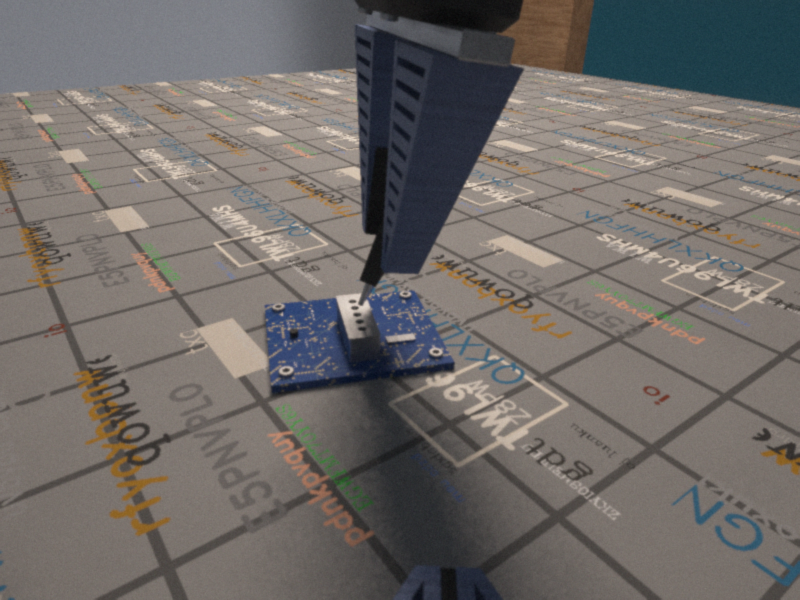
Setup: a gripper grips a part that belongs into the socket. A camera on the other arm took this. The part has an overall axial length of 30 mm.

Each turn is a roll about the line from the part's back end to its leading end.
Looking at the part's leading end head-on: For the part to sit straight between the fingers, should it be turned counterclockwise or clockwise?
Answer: Clockwise
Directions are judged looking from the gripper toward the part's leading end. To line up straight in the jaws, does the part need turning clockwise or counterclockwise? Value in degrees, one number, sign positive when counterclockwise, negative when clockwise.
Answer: +24
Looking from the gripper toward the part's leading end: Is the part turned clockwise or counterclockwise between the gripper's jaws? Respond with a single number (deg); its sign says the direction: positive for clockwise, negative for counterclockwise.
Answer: +24
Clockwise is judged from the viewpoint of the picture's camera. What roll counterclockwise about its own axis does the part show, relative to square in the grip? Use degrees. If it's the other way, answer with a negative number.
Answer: -24
